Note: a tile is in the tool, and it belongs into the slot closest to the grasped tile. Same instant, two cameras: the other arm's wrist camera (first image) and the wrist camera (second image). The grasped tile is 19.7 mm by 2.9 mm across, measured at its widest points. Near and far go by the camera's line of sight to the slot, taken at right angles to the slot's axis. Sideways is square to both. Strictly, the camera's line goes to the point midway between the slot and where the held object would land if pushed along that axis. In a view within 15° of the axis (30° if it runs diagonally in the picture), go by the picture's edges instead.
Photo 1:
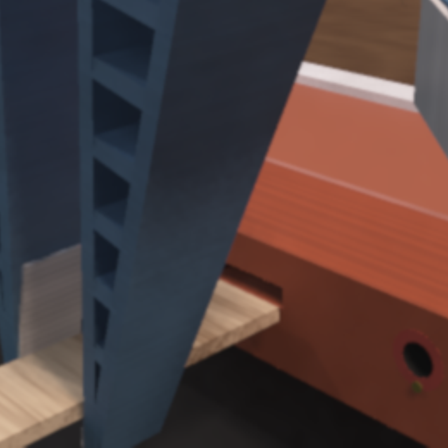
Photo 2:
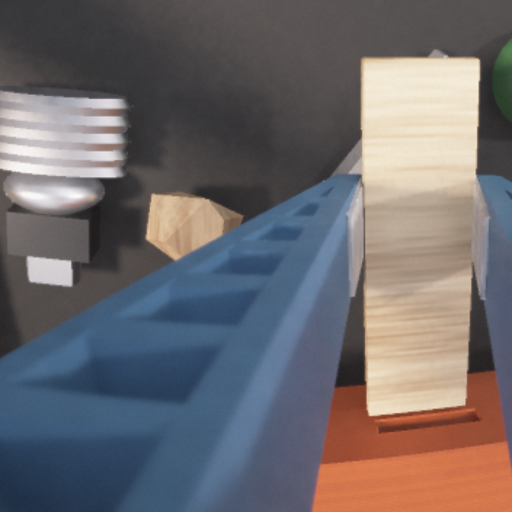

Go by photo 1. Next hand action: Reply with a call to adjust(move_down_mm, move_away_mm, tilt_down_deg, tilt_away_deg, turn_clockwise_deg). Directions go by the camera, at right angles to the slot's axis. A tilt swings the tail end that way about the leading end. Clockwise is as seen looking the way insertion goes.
adjust(-2.9, 0.6, 0, 0, 0)
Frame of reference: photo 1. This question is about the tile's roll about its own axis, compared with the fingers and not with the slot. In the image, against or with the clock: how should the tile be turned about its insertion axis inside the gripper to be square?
with the clock
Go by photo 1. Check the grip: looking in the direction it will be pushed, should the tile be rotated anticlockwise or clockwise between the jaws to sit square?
It should be rotated clockwise between the jaws.
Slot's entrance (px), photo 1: (245, 281)
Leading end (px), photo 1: (244, 297)
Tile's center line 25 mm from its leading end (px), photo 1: (147, 341)
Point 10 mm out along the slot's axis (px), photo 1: (208, 297)
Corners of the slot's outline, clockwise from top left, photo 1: (210, 257), (281, 288), (281, 306), (211, 274)
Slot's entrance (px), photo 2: (428, 420)
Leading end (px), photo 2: (416, 407)
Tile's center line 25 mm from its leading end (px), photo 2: (417, 296)
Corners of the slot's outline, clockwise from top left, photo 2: (376, 420), (475, 409), (480, 419), (379, 432)
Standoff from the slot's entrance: 2.2 mm
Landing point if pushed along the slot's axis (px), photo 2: (416, 416)
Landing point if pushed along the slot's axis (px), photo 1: (252, 293)
